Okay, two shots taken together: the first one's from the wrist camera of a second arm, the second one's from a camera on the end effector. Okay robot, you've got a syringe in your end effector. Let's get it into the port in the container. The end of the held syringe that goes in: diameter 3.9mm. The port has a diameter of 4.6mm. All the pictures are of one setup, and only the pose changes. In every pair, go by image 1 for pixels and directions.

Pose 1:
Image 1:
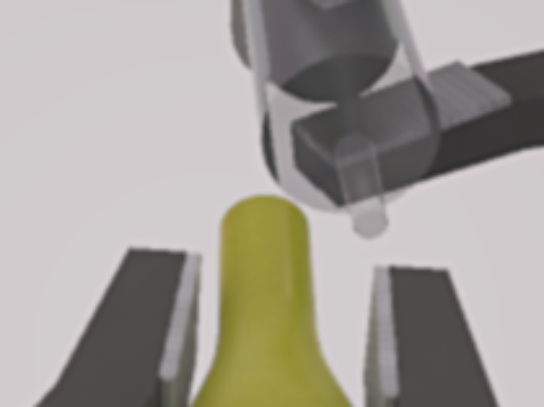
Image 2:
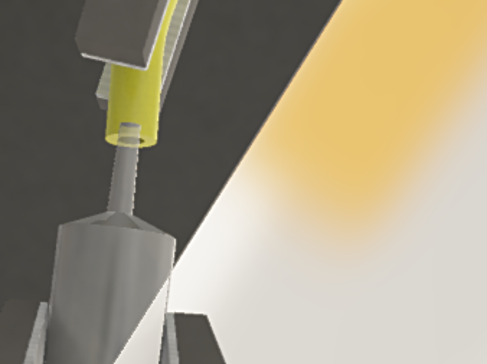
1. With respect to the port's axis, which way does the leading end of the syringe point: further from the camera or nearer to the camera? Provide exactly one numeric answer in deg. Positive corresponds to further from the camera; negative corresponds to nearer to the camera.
-2
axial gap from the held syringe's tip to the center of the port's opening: 0.2 mm

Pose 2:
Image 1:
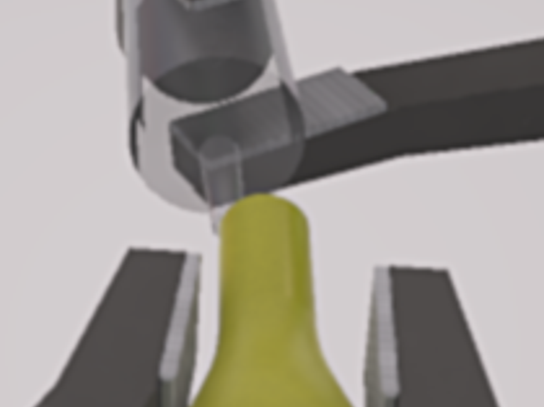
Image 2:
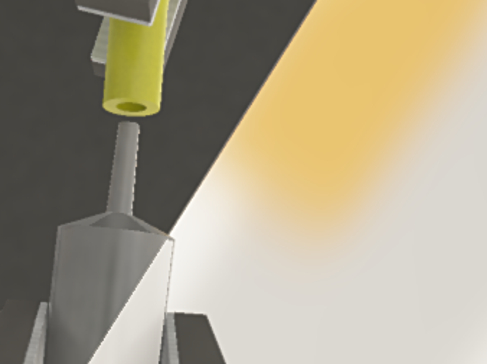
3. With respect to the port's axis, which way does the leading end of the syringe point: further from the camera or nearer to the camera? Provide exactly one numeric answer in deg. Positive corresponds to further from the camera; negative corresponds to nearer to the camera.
-2
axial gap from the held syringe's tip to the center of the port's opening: 1.5 mm

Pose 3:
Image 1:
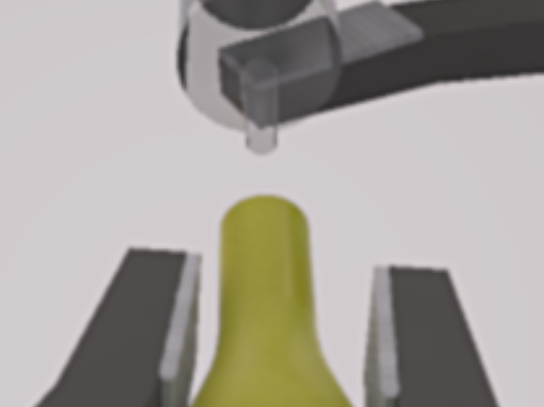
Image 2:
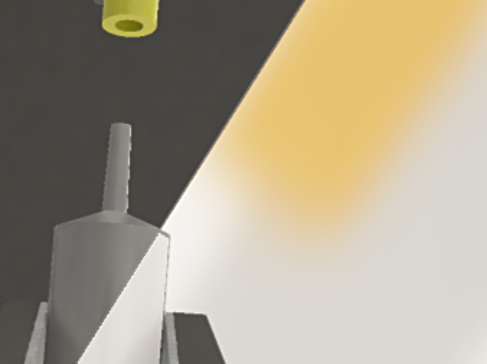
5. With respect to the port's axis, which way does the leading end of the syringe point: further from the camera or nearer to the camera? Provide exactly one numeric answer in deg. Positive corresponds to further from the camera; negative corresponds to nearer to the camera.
0
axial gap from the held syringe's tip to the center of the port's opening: 15.6 mm

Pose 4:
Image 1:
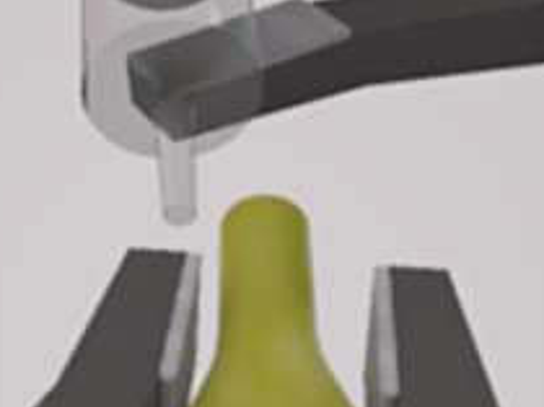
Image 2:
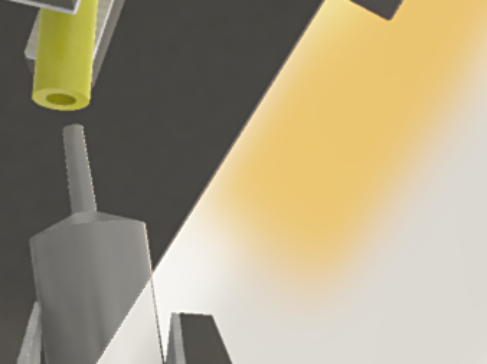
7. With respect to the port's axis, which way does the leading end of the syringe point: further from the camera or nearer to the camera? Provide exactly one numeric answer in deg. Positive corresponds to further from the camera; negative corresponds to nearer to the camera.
12
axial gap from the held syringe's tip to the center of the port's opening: 1.5 mm

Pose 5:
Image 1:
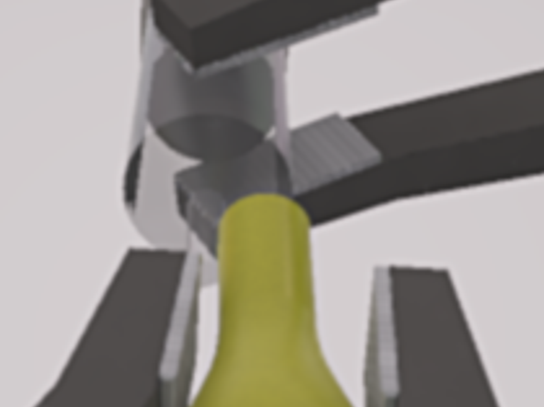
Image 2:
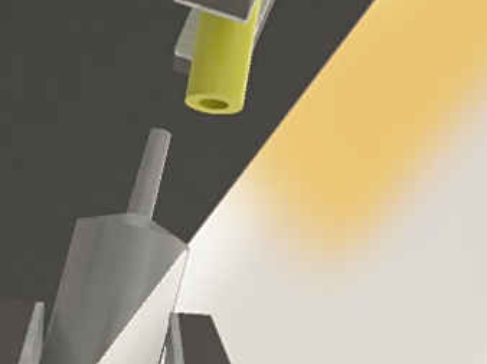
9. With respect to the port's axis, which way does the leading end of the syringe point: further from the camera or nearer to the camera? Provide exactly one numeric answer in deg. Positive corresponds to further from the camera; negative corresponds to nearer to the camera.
-5
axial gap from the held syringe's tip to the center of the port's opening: 3.5 mm
